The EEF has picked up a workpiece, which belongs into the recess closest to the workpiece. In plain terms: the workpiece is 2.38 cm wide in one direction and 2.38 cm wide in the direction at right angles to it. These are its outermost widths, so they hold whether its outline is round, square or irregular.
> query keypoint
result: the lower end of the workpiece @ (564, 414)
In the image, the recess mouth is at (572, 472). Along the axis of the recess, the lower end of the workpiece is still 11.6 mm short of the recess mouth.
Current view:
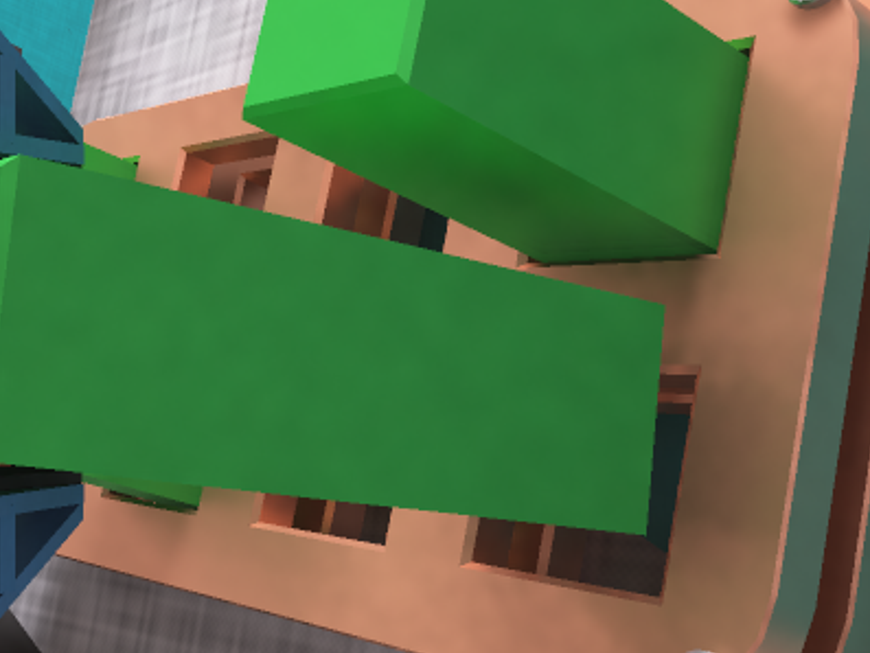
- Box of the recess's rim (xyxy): [466, 367, 692, 596]
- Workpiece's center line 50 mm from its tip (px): (198, 353)
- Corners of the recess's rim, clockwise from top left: (502, 367), (692, 372), (655, 596), (466, 560)
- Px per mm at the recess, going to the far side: 7.4
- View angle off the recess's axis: 37 deg
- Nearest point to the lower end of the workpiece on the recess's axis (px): (510, 450)
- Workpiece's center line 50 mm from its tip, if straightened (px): (229, 284)
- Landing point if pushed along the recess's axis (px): (626, 439)
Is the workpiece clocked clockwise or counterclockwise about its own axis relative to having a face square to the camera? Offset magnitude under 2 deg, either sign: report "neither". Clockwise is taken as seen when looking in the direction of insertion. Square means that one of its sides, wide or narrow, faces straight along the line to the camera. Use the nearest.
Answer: Counterclockwise
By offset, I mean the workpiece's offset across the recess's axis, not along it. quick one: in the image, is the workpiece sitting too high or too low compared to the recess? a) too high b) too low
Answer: a
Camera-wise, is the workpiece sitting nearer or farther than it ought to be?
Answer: nearer
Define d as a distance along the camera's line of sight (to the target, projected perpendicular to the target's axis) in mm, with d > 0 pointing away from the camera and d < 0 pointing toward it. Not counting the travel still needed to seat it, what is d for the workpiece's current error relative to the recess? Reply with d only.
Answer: -4.9
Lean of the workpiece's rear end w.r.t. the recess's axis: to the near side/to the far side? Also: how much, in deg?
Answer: Far side, 1 deg
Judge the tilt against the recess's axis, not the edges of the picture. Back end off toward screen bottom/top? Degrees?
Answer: Toward screen bottom, 8°
